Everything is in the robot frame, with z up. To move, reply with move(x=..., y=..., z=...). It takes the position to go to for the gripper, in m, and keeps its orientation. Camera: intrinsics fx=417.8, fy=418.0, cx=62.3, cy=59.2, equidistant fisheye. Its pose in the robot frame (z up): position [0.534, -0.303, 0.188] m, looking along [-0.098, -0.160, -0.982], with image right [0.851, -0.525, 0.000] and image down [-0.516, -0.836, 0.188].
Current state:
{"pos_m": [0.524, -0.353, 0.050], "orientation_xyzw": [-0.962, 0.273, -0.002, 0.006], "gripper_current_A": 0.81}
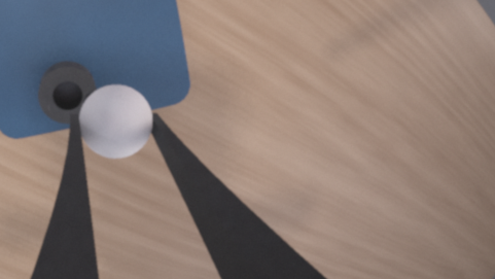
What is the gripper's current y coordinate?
-0.353
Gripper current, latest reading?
0.81 A
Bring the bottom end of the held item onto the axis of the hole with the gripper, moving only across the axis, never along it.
move(x=0.514, y=-0.347, z=0.050)
